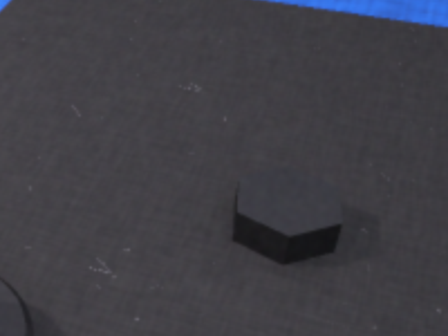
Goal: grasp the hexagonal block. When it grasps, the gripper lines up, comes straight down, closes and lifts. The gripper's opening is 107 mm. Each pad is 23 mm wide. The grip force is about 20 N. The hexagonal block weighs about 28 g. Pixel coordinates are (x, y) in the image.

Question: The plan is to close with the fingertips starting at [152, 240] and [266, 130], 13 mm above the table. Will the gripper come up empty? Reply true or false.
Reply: true
